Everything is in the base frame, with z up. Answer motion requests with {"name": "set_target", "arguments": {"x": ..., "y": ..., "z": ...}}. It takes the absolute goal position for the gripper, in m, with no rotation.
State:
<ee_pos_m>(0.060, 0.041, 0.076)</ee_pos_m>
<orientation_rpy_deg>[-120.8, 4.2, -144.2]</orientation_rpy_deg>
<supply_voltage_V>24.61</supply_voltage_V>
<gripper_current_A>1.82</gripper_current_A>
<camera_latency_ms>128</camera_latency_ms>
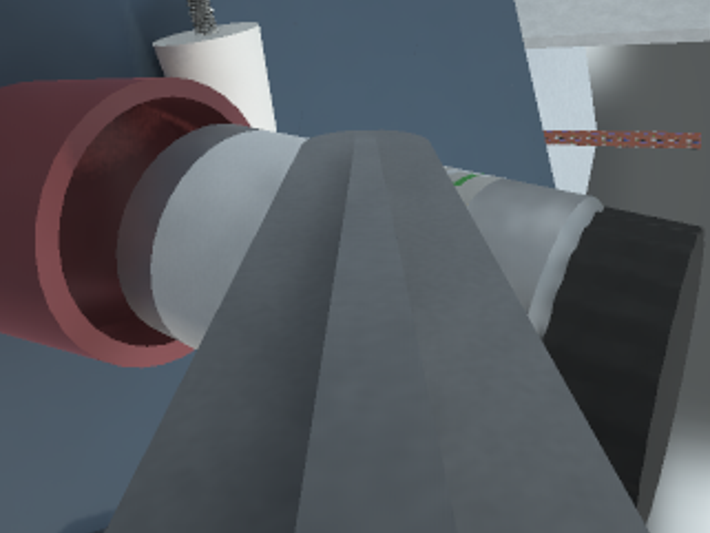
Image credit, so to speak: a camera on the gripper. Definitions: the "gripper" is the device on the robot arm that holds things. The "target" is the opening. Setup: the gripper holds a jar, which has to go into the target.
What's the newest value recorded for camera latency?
128 ms
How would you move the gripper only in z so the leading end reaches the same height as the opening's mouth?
{"name": "set_target", "arguments": {"x": 0.060, "y": 0.041, "z": 0.073}}
